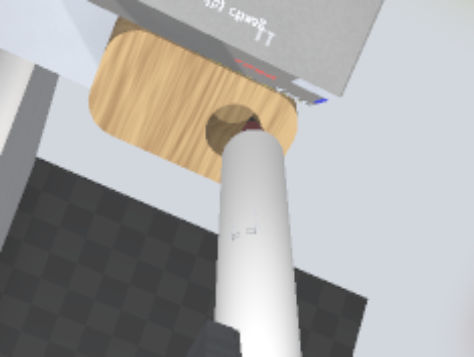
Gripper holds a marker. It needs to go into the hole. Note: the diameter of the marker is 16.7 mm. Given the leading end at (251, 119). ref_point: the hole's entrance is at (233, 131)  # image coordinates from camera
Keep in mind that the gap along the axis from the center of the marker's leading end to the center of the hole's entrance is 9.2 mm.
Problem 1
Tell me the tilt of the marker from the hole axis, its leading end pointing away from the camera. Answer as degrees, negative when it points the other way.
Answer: -0.1
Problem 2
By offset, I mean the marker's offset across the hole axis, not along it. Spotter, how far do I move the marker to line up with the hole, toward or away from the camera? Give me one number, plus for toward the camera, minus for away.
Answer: -7.3 mm
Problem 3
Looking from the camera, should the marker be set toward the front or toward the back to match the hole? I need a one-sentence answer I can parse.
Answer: It should be set toward the back.
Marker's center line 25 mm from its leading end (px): (252, 156)
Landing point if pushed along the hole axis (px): (251, 107)
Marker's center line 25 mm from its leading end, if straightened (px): (252, 156)
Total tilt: 0.2 degrees
